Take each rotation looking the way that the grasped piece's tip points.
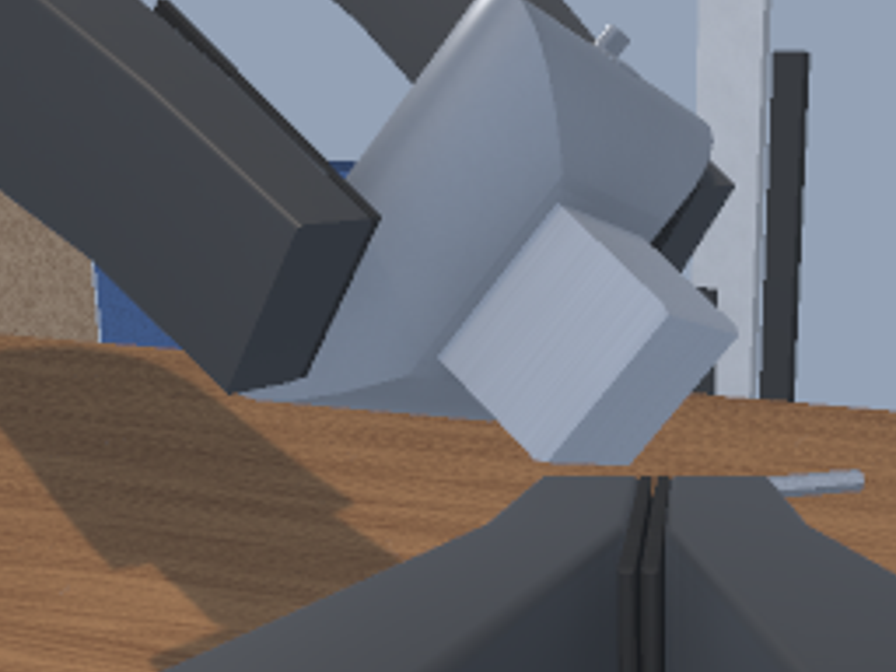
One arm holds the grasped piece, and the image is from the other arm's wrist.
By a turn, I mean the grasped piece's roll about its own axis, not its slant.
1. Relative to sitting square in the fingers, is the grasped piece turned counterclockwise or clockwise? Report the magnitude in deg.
counterclockwise, 17.6°

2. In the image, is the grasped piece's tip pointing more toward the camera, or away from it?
toward
